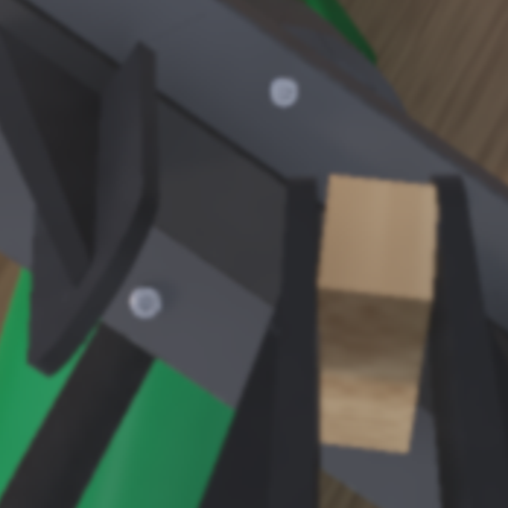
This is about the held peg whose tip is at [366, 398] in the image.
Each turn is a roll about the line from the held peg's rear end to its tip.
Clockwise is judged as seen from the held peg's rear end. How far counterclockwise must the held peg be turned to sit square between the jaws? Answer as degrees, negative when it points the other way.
7
